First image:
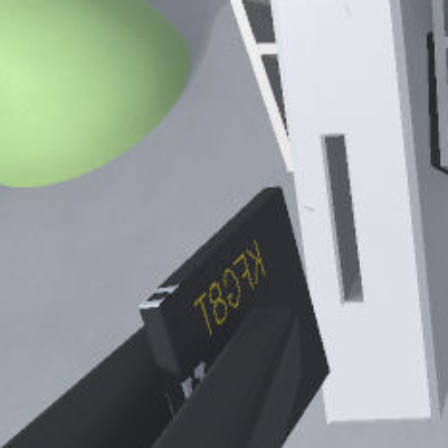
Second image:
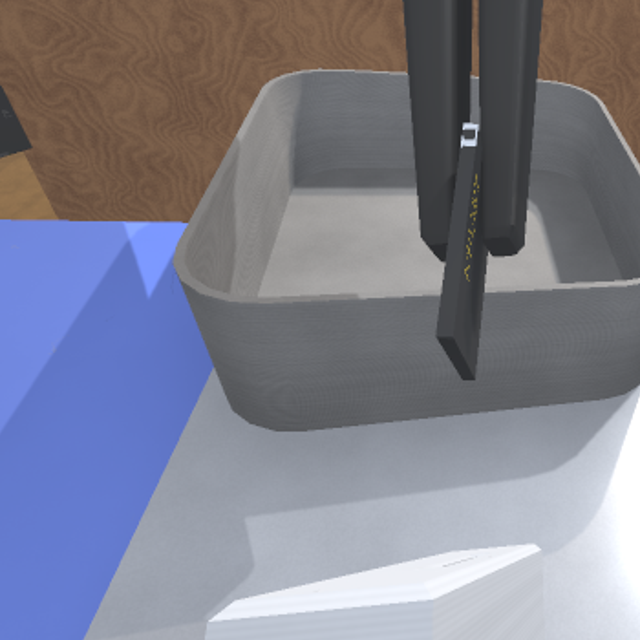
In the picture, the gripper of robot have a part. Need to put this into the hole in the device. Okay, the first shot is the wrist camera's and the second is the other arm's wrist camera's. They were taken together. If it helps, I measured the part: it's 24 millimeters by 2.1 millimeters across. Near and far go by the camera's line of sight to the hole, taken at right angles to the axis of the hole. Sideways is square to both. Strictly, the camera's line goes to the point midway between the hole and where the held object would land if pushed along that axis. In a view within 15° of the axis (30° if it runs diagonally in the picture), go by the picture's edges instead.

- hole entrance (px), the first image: (344, 222)
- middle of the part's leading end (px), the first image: (298, 281)
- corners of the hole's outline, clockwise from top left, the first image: (323, 137), (343, 136), (363, 303), (344, 303)
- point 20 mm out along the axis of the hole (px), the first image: (311, 280)
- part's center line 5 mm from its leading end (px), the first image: (284, 299)
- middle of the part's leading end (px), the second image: (457, 362)
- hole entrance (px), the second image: (459, 559)
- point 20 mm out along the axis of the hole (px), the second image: (460, 401)
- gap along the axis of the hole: 25.2 mm
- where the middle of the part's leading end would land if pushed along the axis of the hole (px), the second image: (455, 560)
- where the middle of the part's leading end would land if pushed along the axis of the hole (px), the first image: (342, 208)
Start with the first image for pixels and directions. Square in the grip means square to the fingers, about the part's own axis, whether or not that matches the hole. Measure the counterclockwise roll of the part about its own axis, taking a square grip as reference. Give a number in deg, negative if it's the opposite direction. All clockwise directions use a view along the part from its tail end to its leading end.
10
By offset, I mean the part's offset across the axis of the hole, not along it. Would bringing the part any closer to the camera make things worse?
Yes
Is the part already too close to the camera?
Yes
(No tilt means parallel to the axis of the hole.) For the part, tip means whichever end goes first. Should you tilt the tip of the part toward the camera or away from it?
away
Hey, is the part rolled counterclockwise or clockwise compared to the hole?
counterclockwise
